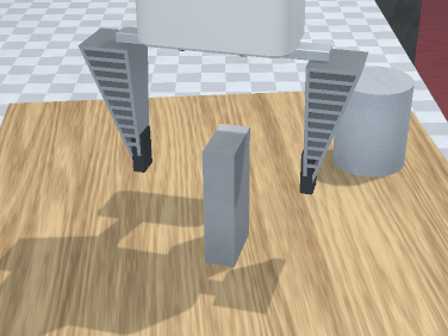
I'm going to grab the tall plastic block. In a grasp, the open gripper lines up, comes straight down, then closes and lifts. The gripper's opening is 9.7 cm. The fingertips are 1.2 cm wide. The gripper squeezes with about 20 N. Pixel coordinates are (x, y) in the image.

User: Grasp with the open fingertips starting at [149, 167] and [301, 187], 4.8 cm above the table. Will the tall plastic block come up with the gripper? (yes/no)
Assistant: yes
